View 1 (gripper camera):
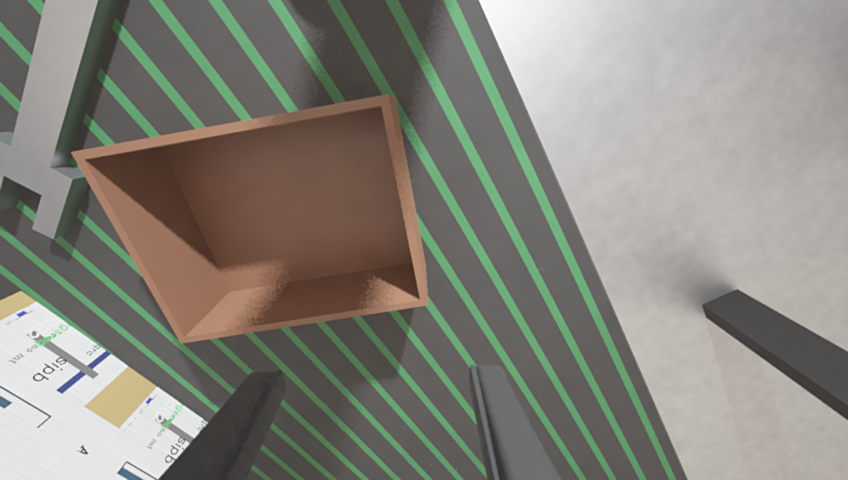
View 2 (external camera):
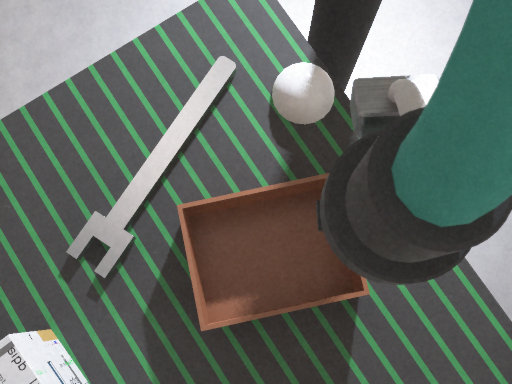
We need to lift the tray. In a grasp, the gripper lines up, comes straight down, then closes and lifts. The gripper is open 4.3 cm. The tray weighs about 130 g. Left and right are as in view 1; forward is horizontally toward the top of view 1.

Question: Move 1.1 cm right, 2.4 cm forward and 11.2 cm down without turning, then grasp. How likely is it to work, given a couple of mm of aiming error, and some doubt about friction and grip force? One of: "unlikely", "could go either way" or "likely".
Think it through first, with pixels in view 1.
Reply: Open fingertips: [377, 177] and [458, 176]
Their height above the table: 3.5 cm
Way in: clear.
The fingers overlap it by 1.6 cm from their tips.
Width at the pads: 0.4 cm
Once gripped, the pads press on it about 5° from head-on.
Weight: about 130 g
Center of mass: [292, 216], 7.2 cm horizontally from the middle of where it's gripped
The pads can hold that.
Answer: likely

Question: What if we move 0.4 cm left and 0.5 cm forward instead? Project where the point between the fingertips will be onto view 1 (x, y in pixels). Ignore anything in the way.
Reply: [357, 360]

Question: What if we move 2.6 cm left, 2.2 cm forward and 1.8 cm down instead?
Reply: [276, 258]

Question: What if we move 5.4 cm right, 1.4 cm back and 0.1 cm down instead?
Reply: [591, 411]

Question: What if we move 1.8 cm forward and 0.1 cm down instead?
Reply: [372, 310]
